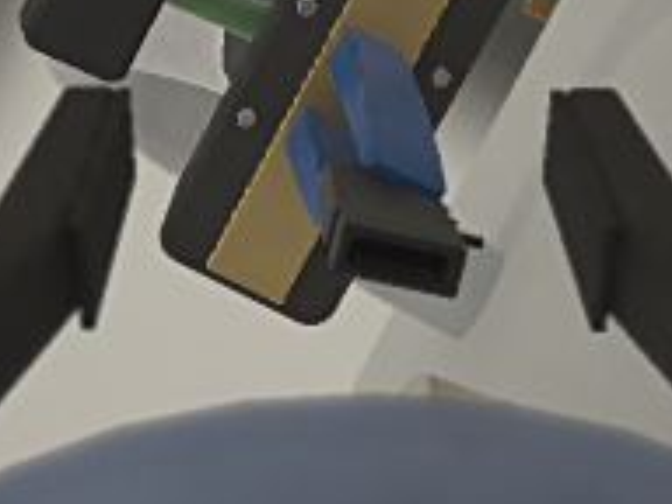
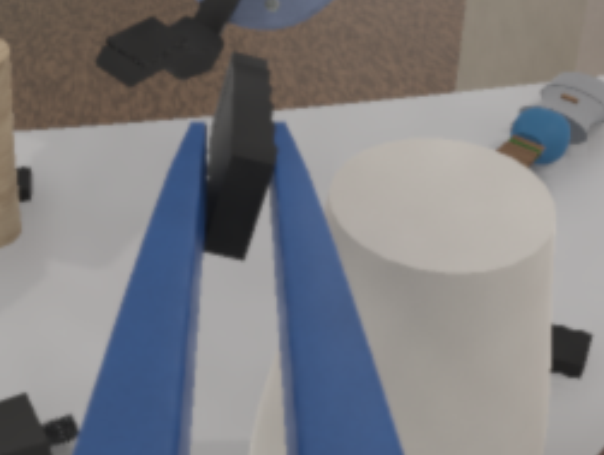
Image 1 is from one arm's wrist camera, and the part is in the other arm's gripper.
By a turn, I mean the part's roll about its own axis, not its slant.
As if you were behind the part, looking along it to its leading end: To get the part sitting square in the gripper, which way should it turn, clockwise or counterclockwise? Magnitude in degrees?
counterclockwise, 15°
